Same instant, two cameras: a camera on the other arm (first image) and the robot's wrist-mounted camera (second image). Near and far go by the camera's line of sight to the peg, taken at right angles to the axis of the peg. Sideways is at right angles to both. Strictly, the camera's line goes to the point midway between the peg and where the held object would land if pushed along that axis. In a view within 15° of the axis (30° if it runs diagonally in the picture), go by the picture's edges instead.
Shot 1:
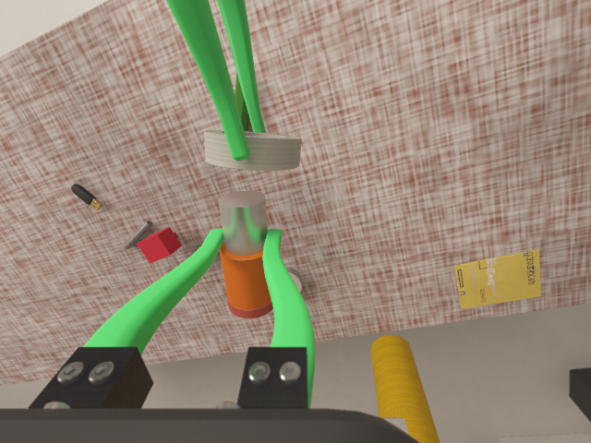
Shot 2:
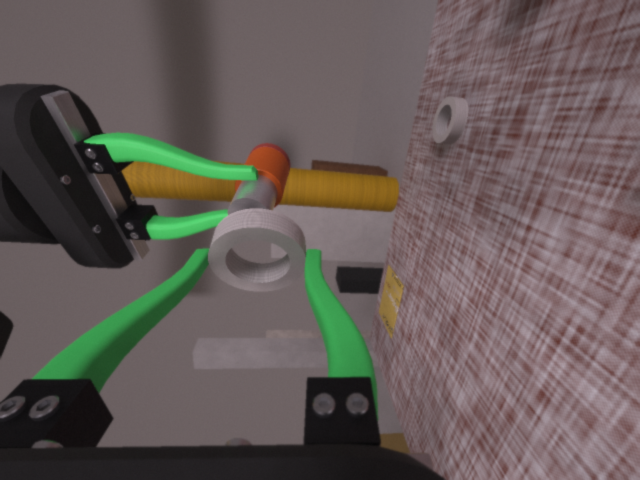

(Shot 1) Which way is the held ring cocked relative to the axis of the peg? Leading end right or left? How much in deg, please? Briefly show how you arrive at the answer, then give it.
Leading end at (254, 162)
10 mm back along its center line: (254, 142)
If it were straight, that would be at (252, 142)
The difference has a component of 1.9 px right
At about 1.99 px/mm, that's 1.9 / 1.99 = 1.0 mm
Its back end leans asin(1.0 / 10) = 6° that way, so its leading end points left
=> 6 deg left
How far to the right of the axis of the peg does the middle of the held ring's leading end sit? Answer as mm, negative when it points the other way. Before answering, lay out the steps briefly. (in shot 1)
Leading end at (254, 162), peg at (242, 198)
Gap along the axis ≈ 16.7 mm
Pushed straight on, it lands at (256, 192)
Its miss has a component of 14.8 px right
Scale that way ≈ 1.9 px/mm
Offset = 14.8 / 1.9 = 7.8 mm
=> +7.8
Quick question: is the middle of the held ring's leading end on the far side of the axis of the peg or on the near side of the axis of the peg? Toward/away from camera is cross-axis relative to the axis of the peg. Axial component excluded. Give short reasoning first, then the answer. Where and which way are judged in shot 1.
Shot 1: leading end at (254, 162), peg at (242, 198)
Shot 2: leading end at (260, 243), peg at (249, 216)
Let g be the gap along the axis, d the offset away from shot 1's camera, and s the offset to the right in shot 1
s ≈ 7.8 mm
In shot 1 it looks 18.2 mm out along the axis: 0.94 g + 0.35 d - 0.01 s = 18.2
In shot 2 it looks 10.8 mm across the axis (right is positive): 0.79 d + 0.62 s = 10.8
Solving: g = 16.6 mm, d = 7.5 mm
=> far side
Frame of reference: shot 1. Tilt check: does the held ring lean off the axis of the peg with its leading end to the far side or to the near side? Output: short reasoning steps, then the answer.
If it were straight, the held ring would be seen about 77° from end-on
It's seen about 82° from end-on
Its back end leans 82 - 77 = 5° to the far side, so its leading end points to the near side
=> near side
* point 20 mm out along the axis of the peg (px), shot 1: (238, 160)
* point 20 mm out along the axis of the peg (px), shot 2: (240, 238)
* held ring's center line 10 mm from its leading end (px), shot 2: (259, 257)
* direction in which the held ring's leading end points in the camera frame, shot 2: [-0.08, -0.70, 0.71]
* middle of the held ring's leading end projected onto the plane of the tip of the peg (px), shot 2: (266, 225)
